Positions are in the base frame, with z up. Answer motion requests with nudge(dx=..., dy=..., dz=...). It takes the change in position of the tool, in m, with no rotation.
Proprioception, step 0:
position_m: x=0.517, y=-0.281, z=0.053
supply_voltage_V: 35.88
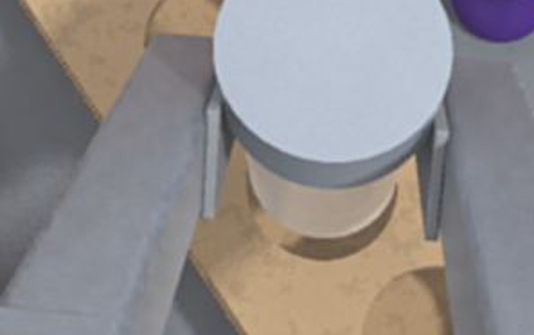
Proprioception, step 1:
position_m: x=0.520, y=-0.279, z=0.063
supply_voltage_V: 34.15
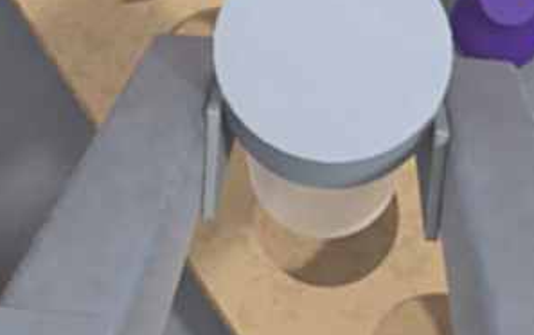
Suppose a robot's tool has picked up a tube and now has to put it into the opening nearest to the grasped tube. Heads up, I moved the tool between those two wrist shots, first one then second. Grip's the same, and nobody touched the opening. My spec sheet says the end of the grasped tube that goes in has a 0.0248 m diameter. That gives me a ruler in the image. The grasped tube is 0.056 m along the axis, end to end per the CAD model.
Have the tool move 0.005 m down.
nudge(dx=0.000, dy=0.000, dz=-0.005)
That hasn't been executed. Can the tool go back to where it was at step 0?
nudge(dx=-0.003, dy=-0.002, dz=-0.010)
